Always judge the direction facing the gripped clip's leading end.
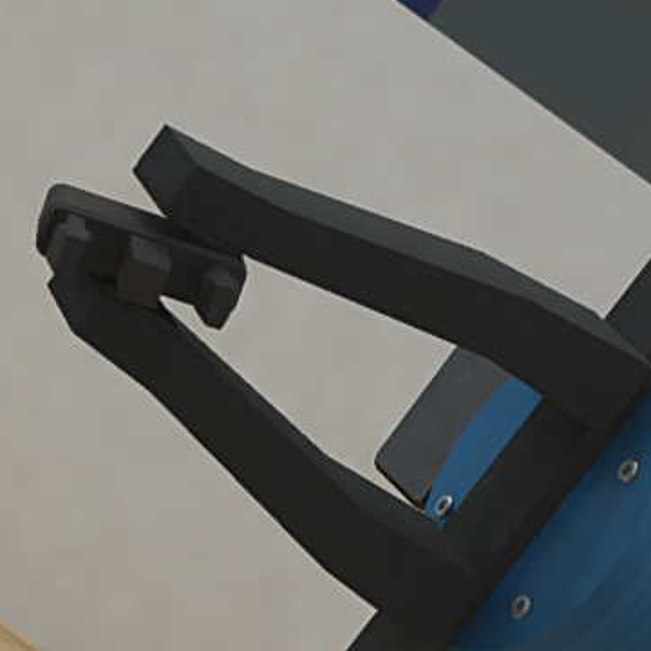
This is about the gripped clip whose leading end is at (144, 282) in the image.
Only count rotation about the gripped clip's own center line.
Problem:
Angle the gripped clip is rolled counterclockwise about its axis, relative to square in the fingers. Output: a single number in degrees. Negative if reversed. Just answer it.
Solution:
17
